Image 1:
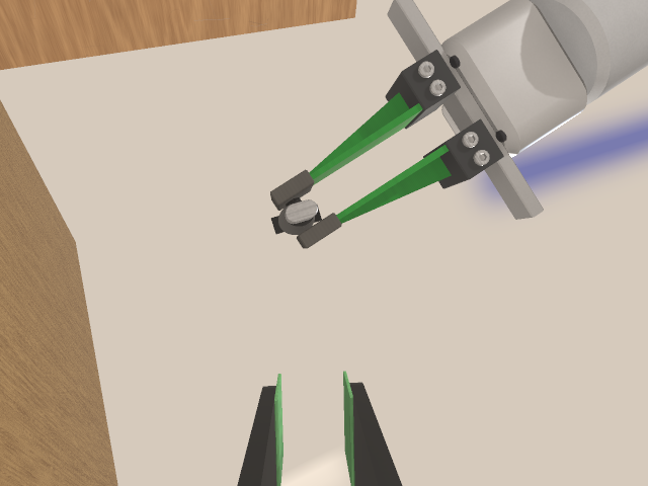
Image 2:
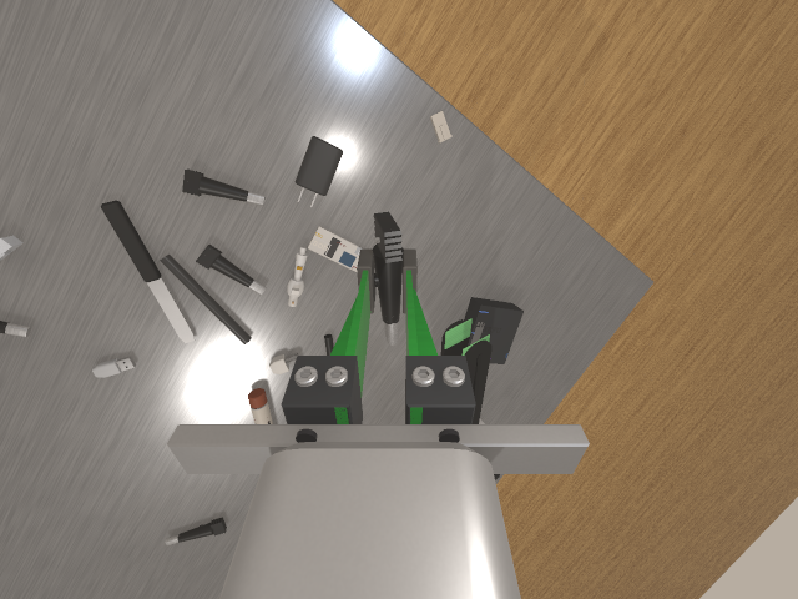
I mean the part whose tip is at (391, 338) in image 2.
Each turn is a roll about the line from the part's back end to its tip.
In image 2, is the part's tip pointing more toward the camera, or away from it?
away
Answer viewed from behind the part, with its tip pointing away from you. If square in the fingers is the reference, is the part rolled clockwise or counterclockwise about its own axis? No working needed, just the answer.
counterclockwise
